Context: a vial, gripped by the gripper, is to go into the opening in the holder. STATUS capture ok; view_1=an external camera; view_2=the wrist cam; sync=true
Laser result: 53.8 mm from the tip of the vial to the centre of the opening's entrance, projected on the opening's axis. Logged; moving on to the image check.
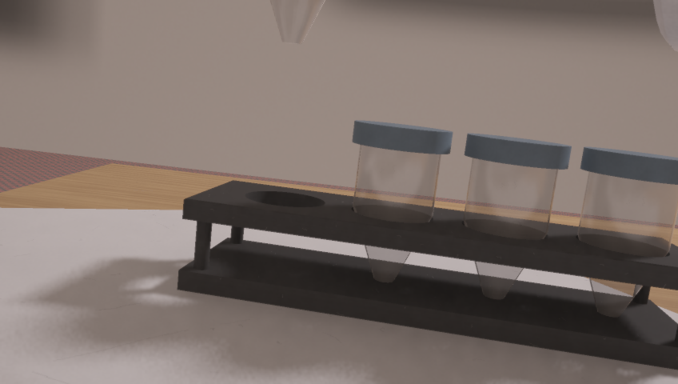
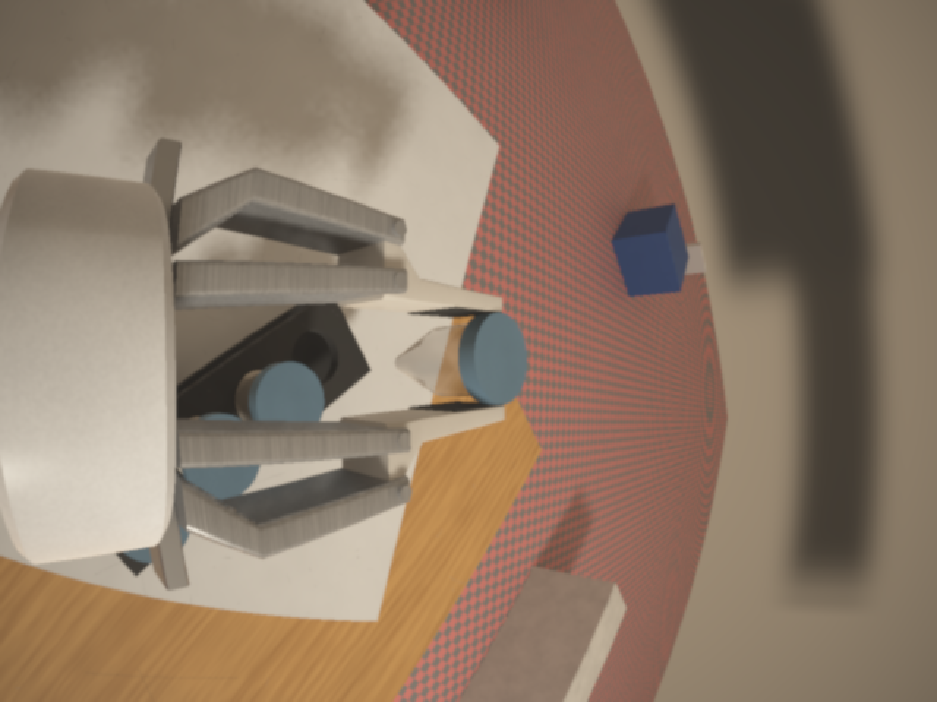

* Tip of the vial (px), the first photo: (291, 43)
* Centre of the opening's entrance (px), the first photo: (285, 198)
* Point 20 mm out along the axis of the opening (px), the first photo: (290, 142)
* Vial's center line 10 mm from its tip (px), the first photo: (294, 14)
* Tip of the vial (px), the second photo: (400, 363)
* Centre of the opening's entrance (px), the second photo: (316, 357)
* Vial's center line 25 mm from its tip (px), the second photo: (443, 361)
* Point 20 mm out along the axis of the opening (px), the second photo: (338, 355)
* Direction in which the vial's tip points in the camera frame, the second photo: [-0.78, 0.05, 0.63]
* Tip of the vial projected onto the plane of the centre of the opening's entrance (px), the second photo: (330, 366)
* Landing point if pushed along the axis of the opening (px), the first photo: (277, 193)
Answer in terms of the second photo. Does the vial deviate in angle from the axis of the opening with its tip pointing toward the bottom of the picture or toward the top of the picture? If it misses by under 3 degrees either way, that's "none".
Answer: none
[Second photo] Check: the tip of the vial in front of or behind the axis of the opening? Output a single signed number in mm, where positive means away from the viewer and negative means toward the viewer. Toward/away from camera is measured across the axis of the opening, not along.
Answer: 9
